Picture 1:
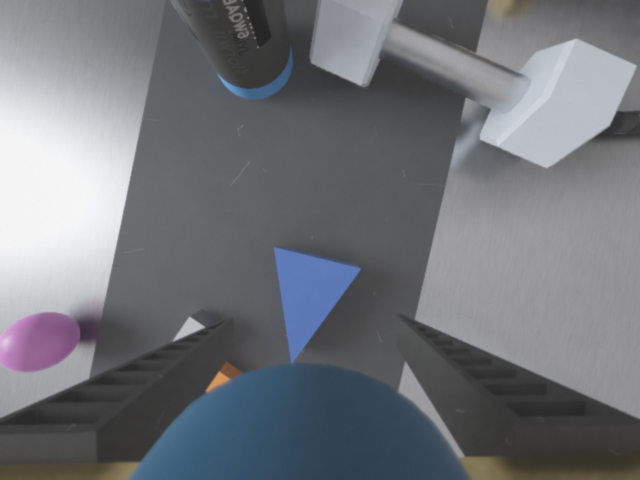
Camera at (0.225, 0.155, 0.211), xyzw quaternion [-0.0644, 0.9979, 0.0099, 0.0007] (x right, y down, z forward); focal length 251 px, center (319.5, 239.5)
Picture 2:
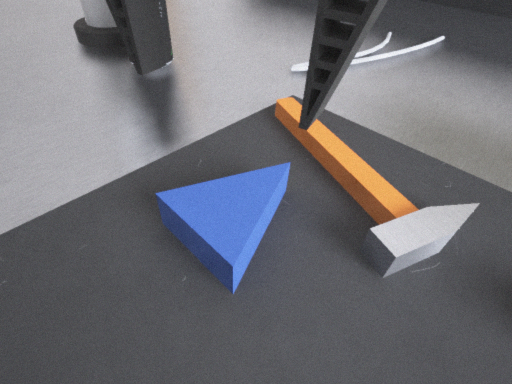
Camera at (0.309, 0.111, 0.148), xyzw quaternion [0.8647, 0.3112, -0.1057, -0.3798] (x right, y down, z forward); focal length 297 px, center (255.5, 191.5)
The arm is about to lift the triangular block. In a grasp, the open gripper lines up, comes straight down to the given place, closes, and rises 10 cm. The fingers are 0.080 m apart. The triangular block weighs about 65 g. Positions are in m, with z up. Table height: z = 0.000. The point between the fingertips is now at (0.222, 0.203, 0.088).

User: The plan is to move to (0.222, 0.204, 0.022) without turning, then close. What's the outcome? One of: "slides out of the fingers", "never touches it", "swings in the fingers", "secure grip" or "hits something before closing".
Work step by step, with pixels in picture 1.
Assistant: Open fingertips: (264, 300) and (370, 298)
Their height above the table: 0.022 m
Way in: clear.
The fingers overlap it by 0.005 m from their tips.
Width at the pads: 0.048 m
Once gripped, the pads press on it about 20° from head-on.
Weight: about 65 g
Center of mass: (309, 289), 0.006 m horizontally from the middle of where it's gripped
The pads can hold that.
Answer: secure grip
